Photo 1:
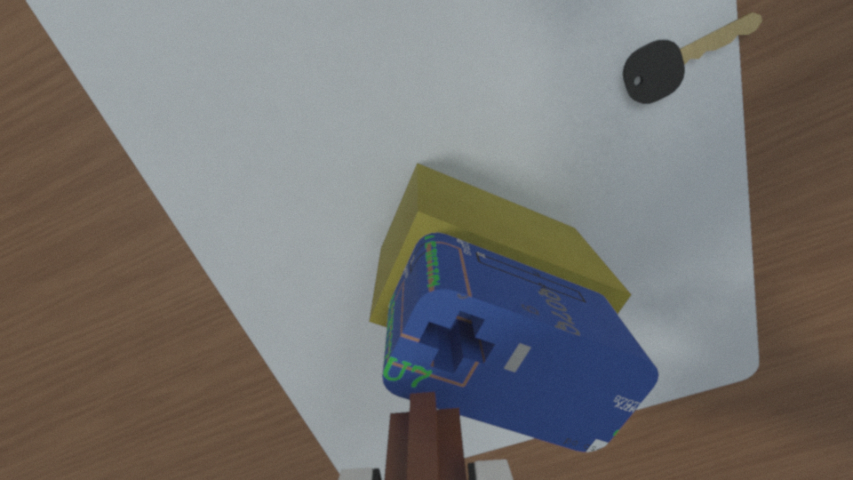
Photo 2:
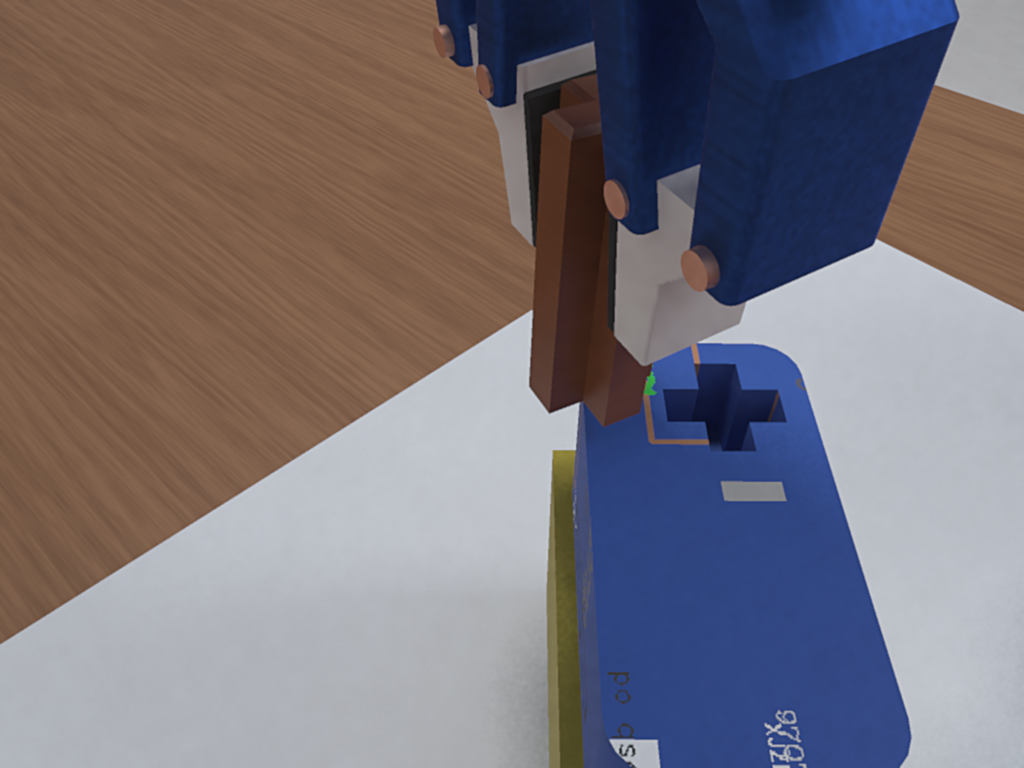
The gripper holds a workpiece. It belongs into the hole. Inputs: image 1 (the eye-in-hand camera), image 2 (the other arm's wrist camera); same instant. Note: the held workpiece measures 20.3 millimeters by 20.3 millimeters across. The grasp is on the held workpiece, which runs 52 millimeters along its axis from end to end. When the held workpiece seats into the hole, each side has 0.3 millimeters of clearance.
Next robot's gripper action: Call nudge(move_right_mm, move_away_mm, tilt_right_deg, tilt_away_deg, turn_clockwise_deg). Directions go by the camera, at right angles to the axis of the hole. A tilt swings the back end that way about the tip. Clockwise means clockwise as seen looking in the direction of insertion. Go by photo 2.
nudge(23.6, 6.0, -1, -2, 28)
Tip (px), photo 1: [425, 417]
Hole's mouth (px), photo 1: [456, 343]
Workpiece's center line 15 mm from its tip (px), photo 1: [426, 459]
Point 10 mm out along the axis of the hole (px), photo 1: [460, 366]
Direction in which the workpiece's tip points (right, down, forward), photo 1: [-0.01, -0.38, 0.93]
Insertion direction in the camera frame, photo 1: [-0.02, -0.42, 0.91]
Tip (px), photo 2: [589, 385]
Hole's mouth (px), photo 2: [723, 405]
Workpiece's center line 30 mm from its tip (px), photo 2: [607, 242]
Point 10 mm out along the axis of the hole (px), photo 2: [734, 366]
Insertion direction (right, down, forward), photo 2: [0.01, 0.68, 0.73]
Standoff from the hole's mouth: 5.6 mm
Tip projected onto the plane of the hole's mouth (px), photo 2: [587, 406]
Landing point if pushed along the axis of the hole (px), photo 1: [425, 403]
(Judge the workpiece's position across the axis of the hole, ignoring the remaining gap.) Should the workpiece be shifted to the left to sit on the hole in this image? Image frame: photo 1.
No
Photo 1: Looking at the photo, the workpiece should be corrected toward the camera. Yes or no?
Yes
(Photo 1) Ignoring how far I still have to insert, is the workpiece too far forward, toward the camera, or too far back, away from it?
It's too far back.
